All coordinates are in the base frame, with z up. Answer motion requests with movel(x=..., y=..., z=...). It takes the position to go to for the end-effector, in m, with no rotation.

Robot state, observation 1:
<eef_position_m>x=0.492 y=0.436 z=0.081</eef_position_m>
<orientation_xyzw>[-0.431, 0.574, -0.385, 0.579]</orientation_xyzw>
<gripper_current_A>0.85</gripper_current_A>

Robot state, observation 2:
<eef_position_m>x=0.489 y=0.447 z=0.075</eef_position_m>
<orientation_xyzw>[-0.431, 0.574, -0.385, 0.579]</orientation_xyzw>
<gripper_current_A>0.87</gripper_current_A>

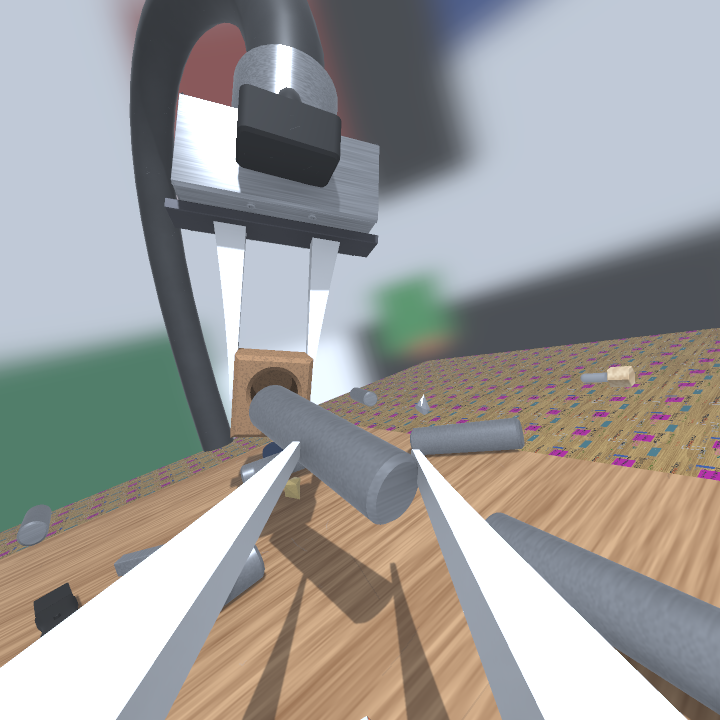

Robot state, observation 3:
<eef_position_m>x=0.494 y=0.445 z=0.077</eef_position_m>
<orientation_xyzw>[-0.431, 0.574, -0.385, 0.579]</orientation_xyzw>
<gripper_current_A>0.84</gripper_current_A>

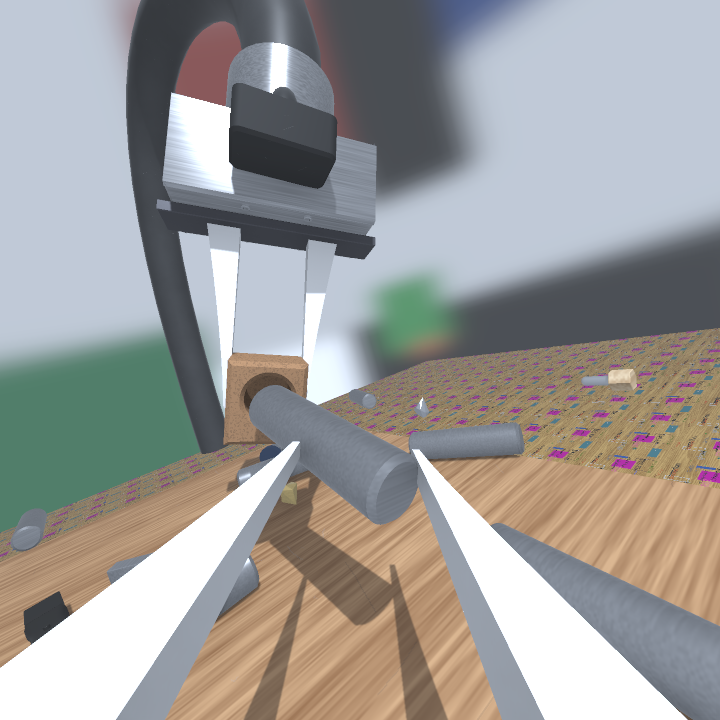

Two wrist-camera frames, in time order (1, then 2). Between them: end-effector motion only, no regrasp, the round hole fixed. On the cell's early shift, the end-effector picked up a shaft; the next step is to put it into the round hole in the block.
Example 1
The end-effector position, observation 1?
x=0.492 y=0.436 z=0.081
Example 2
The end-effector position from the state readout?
x=0.494 y=0.445 z=0.077
